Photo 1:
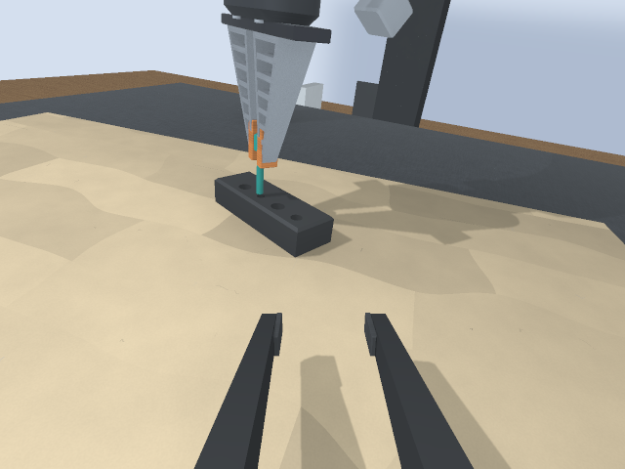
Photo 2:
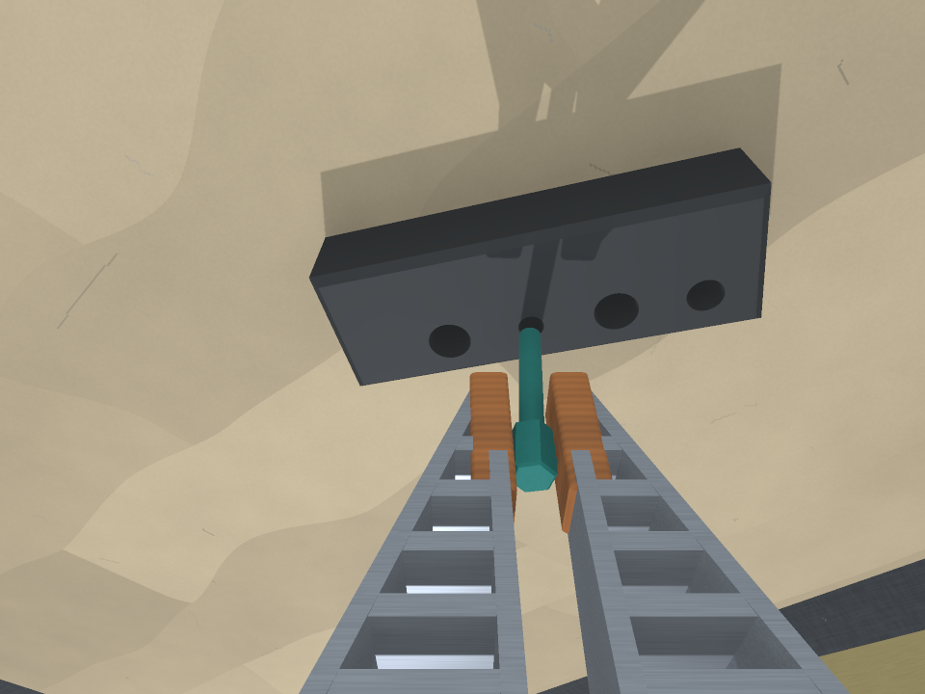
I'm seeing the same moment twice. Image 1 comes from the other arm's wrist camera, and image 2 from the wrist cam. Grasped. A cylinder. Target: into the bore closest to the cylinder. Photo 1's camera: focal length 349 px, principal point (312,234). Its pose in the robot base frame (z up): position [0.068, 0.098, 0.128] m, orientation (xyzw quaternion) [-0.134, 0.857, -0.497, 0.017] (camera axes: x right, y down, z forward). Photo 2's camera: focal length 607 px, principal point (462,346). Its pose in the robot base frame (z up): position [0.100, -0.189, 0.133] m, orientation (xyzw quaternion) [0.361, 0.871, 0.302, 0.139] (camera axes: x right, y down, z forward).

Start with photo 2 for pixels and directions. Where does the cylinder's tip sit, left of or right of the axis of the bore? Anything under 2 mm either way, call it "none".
none
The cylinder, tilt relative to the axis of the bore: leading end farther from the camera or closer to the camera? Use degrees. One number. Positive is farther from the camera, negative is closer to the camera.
1
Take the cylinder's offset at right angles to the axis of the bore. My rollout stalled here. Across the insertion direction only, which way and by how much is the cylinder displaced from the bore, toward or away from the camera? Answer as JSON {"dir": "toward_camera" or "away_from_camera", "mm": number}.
{"dir": "away_from_camera", "mm": 0.8}
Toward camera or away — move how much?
0.8 mm toward the camera.
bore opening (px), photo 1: (260,196)
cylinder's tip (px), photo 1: (259,193)
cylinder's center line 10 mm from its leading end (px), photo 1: (259,180)
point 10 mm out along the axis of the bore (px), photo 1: (261,183)
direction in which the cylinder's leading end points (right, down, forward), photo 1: [-0.09, 0.88, 0.46]
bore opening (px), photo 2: (531,326)
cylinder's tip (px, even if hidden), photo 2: (529,334)
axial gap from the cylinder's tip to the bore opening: 0.0018 m
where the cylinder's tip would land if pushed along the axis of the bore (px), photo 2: (529,329)
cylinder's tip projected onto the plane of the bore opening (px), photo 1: (259,196)
